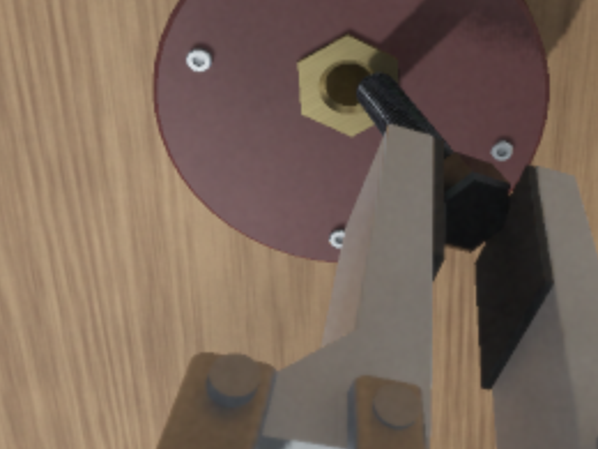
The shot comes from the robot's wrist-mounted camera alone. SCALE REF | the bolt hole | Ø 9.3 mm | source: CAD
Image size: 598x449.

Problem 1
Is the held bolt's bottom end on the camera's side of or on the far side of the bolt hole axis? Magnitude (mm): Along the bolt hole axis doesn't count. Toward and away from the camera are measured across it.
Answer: Camera's side, 0.9 mm

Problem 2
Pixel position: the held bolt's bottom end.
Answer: (376, 90)

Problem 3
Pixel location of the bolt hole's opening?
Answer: (349, 87)

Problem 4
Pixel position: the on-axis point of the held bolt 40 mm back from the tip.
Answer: (459, 197)

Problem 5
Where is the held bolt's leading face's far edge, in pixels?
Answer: (375, 108)

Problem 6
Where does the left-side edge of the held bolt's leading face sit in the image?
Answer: (356, 92)

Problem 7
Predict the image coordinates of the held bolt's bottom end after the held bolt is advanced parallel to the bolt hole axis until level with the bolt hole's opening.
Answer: (376, 84)

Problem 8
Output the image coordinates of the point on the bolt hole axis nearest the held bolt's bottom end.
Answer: (349, 93)

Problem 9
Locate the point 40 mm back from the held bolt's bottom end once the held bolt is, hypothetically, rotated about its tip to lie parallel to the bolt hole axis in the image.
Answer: (373, 206)
